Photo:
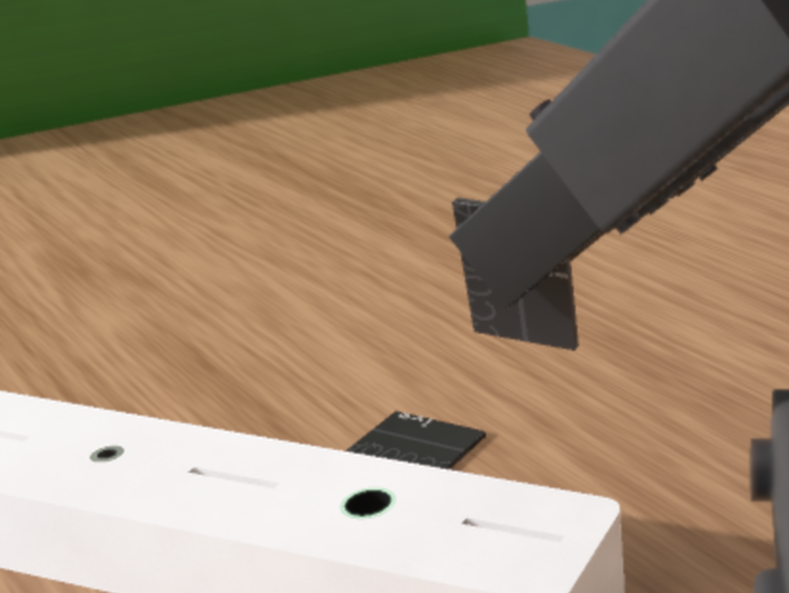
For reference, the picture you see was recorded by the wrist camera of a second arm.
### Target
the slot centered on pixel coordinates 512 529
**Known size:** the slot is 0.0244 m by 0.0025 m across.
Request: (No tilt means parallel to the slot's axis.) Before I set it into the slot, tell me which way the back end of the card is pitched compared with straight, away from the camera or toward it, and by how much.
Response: Toward the camera by 8°
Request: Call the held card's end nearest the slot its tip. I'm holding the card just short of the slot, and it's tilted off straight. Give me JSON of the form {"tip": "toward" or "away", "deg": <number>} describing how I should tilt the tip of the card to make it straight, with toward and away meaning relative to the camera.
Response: {"tip": "toward", "deg": 8}
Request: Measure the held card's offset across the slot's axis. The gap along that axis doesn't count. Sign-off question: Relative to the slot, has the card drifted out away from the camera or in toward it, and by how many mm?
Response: Out away from the camera, 14.1 mm
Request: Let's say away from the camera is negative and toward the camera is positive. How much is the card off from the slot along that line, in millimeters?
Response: -14.1 mm
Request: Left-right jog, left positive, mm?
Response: 7.5 mm
